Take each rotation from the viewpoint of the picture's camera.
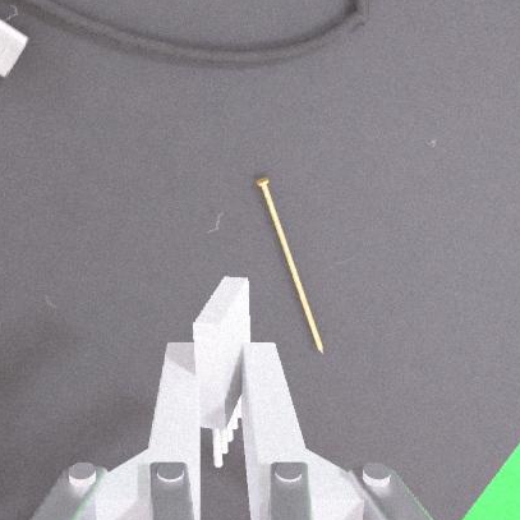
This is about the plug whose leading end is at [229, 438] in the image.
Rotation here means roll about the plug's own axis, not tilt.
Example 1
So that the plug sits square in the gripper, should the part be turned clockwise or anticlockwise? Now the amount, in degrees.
anticlockwise, 16°
